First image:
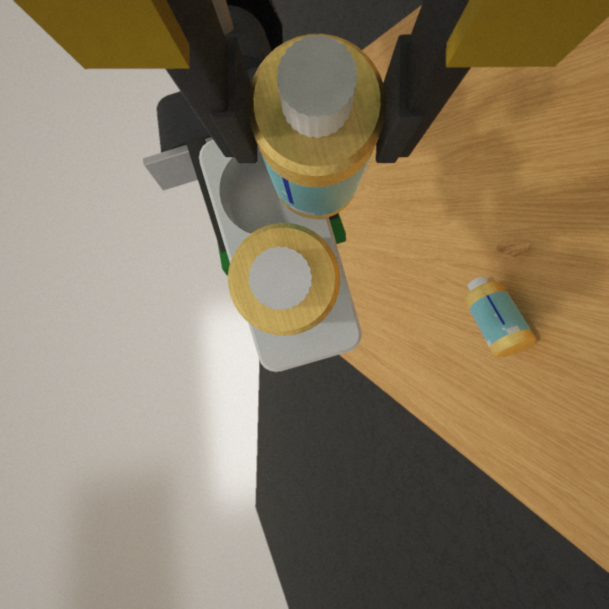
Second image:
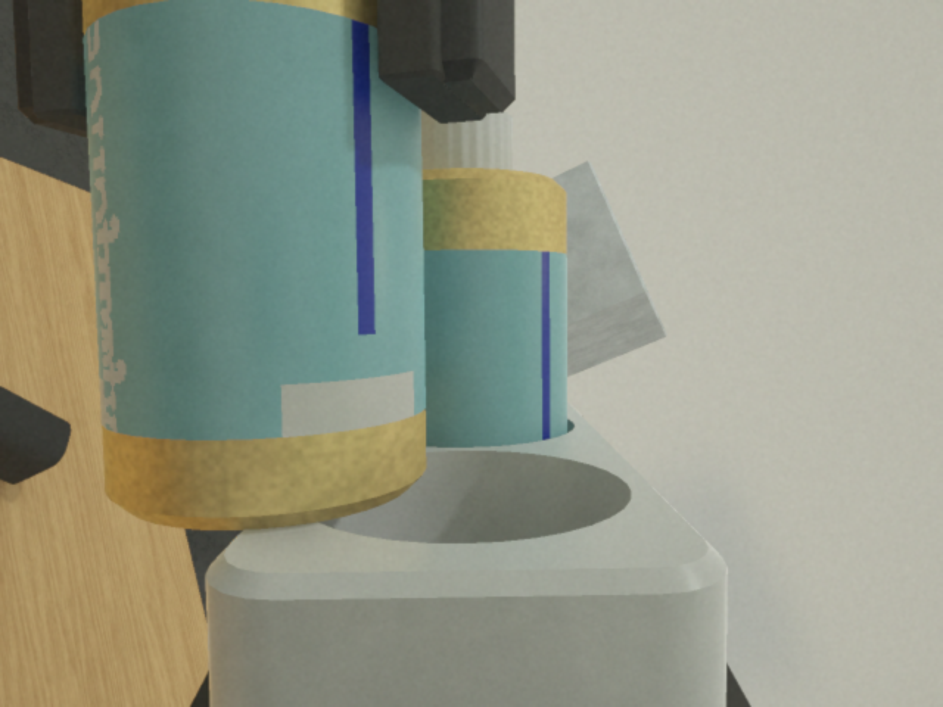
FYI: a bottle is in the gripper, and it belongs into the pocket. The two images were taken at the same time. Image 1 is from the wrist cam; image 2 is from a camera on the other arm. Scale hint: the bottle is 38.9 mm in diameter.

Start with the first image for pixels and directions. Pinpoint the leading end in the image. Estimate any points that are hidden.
(316, 176)
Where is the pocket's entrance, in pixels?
(264, 190)
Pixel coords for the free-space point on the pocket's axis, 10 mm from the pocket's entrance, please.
(261, 183)
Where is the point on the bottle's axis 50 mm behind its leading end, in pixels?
(316, 128)
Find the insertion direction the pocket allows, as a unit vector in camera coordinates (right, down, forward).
[0.02, -0.04, 1.00]
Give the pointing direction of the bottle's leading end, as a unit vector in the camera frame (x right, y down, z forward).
[0.02, -0.04, 1.00]
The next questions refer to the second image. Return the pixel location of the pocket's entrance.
(463, 486)
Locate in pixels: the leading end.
(275, 485)
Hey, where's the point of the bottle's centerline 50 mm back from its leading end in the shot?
(263, 89)
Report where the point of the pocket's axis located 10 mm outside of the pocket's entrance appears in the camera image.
(462, 408)
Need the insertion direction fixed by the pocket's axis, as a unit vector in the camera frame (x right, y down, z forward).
[0.01, 1.00, 0.07]
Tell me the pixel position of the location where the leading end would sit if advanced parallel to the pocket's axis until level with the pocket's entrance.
(275, 486)
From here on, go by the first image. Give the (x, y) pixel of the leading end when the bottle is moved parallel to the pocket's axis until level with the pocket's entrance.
(316, 176)
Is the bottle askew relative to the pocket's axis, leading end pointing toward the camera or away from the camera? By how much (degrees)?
0°
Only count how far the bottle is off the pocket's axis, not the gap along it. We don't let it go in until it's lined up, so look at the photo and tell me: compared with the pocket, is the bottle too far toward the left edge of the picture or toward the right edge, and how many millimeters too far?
Toward the right edge, 24 mm
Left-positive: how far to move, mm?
24 mm
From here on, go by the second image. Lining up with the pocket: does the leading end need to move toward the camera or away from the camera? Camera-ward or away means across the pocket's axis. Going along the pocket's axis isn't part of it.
Toward
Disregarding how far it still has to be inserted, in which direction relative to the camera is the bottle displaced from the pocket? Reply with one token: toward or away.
away
